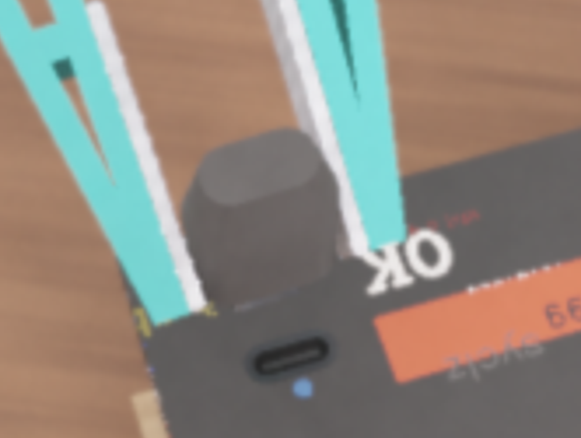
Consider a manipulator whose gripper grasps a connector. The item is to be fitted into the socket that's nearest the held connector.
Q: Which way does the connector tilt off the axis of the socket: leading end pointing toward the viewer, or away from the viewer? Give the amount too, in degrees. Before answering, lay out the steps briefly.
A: If it were straight, the connector would be seen about 32° from end-on
It's seen about 25° from end-on
Its rear end leans 32 - 25 = 7° toward the viewer, so its leading end points away from the viewer
=> away, 7 degrees
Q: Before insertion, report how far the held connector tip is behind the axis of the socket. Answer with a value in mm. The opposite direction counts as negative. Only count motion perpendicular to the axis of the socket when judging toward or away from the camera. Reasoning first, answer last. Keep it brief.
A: Leading end at (265, 292), socket at (291, 356)
Gap along the axis ≈ 8.5 mm
Pushed straight in, it lands at (268, 333)
Its miss has a component of 23.6 px away from the viewer
Scale that way ≈ 7.96 px/mm
Offset = 23.6 / 7.96 = 3.0 mm
=> 3.0
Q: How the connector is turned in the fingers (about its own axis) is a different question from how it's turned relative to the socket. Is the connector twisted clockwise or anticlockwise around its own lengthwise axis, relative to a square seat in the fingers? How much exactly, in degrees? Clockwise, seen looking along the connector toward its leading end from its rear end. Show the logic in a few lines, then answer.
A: Across its leading end, its midline runs from (229, 304) to (302, 280)
Square in the fingers, that would run from (229, 304) to (302, 280)
So it's rolled about 0°
=> 0 degrees
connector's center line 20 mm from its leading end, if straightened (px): (256, 170)
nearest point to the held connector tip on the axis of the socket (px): (289, 316)
